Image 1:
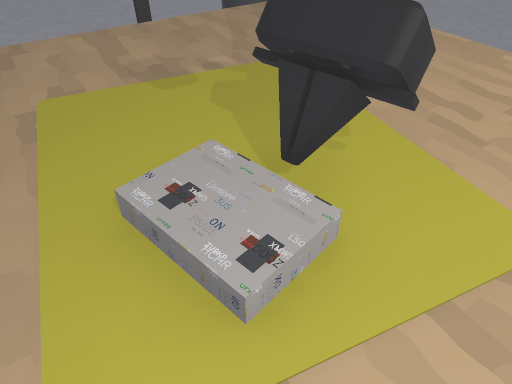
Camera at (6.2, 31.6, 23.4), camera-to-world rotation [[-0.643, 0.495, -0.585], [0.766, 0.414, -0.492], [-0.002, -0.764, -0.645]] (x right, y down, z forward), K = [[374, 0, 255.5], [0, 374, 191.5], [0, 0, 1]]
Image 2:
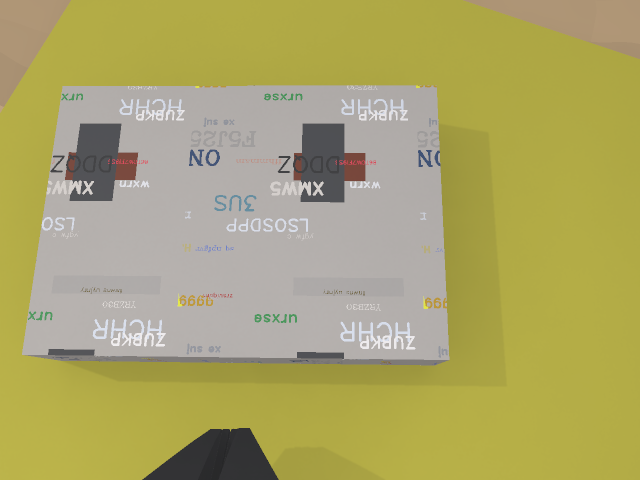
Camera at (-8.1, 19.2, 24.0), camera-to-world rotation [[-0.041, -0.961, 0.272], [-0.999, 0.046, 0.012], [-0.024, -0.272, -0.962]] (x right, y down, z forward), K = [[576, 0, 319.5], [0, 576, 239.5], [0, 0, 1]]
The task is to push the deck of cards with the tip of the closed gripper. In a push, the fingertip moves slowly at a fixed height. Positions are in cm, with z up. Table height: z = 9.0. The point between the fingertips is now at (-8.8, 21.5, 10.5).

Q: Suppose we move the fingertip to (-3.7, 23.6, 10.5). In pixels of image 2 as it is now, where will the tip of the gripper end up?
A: (145, 226)

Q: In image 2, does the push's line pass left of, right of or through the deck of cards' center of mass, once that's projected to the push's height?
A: Left of it

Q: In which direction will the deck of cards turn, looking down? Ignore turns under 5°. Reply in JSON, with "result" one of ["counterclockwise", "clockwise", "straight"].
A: {"result": "clockwise"}
